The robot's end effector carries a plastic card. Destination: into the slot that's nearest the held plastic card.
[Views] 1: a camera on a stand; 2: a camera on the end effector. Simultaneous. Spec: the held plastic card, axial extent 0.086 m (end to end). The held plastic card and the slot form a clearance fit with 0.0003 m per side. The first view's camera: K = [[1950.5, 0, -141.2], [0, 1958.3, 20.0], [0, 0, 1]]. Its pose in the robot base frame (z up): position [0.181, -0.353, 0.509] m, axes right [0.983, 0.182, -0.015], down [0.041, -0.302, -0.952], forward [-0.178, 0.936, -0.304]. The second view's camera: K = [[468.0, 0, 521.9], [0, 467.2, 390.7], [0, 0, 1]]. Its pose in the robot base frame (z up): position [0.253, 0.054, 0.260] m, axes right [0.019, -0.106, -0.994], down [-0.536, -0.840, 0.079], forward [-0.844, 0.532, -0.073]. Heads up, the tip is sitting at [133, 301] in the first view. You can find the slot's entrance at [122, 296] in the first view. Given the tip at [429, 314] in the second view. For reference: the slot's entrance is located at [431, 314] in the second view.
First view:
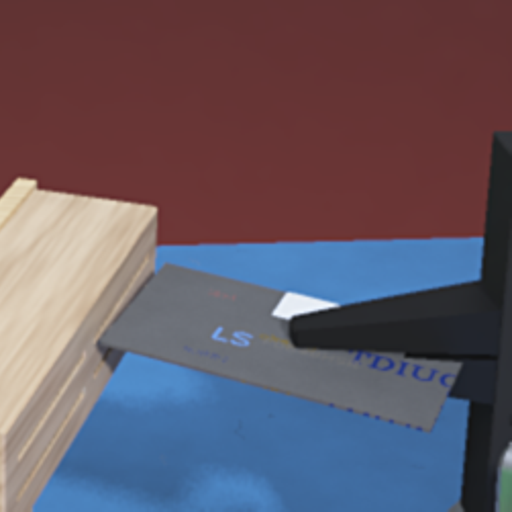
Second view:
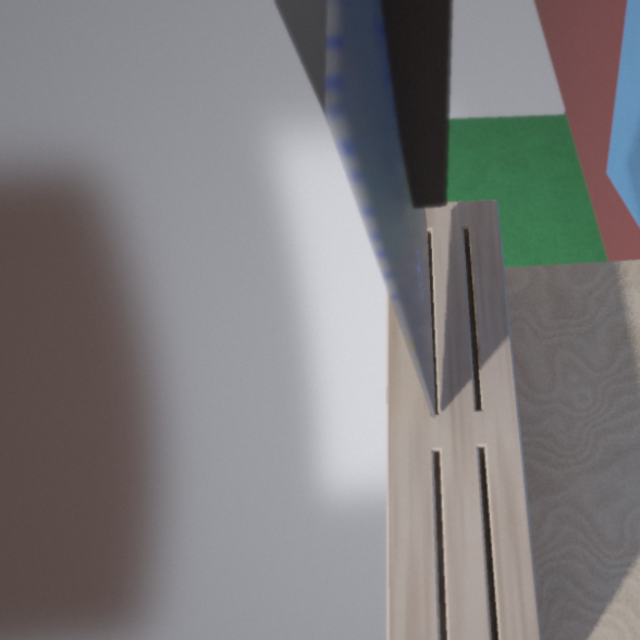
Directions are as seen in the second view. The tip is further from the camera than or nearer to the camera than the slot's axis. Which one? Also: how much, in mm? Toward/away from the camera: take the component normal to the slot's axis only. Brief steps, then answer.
The second view: tip at [429, 314], slot at [431, 314]
The first view: tip at [133, 301], slot at [122, 296]
Let g be the gap along the axis, d the offset away from the second view's camera, and s the offset to the right in the second view
s ≈ -0.5 mm
In the second view it looks 0.1 mm out along the axis: 0.51 g + 0.86 d = 0.1
In the first view it looks 3.0 mm out along the axis: 0.97 g + 0.18 d + 0.14 s = 3.0
Solving: g = 3.5 mm, d = -2.0 mm
Final answer: 2.0 mm nearer
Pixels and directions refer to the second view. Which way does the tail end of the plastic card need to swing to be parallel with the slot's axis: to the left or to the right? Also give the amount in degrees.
2 degrees left
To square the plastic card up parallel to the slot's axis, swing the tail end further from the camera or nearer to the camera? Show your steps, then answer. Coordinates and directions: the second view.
If it were straight, the plastic card would be seen about 31° from end-on
It's seen about 26° from end-on
Its tail end leans 31 - 26 = 5° nearer to the camera, so its tip points further from the camera
Final answer: Further
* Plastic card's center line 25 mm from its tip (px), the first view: [221, 324]
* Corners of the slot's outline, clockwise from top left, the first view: [147, 256], [147, 260], [95, 340], [95, 335]
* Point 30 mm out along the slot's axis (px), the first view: [231, 314]
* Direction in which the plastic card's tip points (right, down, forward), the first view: [-0.89, -0.18, 0.42]
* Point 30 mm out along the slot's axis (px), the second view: [410, 239]
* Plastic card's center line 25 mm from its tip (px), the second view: [419, 260]
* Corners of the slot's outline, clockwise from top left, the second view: [425, 231], [430, 231], [438, 409], [431, 410]
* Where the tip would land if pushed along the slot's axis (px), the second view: [431, 321]
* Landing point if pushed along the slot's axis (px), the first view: [120, 299]
